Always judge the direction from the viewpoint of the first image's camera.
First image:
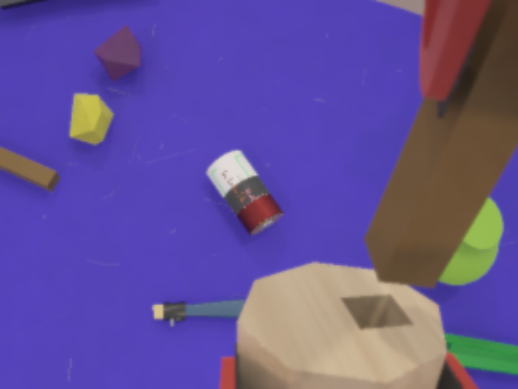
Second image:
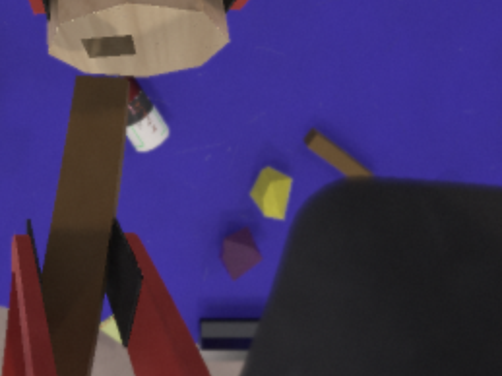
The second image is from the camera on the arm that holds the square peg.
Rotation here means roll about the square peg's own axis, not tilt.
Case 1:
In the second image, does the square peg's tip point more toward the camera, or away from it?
Away
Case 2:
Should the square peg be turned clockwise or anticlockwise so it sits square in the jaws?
Clockwise
